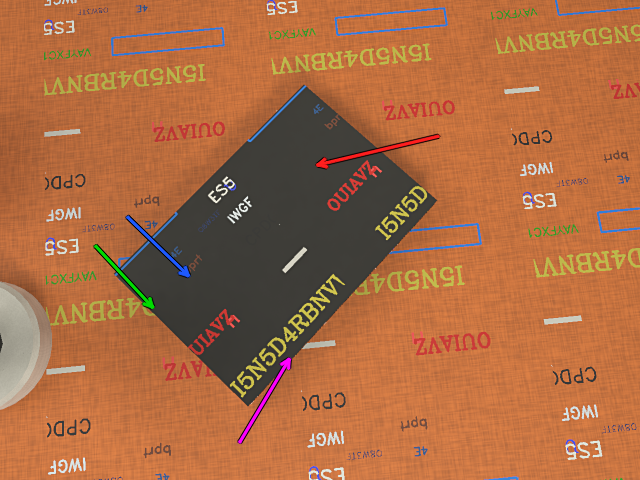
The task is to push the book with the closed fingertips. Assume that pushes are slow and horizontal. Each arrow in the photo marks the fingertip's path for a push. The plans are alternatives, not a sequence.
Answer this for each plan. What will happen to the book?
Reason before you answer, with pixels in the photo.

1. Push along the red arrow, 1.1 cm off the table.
Center of mass: (278, 239)
Path: (438, 136) to (317, 164)
Looking along the push, its line passes 4.6 cm right of the center of mass.
Pushing on the right turns it counterclockwise.
Answer: It slides, and turns counterclockwise by about 10° (seen from above).

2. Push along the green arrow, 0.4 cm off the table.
Center of mass: (278, 239)
Path: (95, 246) to (152, 306)
Looking along the push, its line passes 9.5 cm right of the center of mass.
Pushing on the right turns it counterclockwise.
Answer: It slides, and turns counterclockwise by about 15° (seen from above).

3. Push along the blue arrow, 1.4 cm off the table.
Center of mass: (278, 239)
Path: (127, 217) to (188, 275)
Looking along the push, its line passes 6.1 cm right of the center of mass.
Pushing on the right turns it counterclockwise.
Answer: It slides, and turns counterclockwise by about 15° (seen from above).
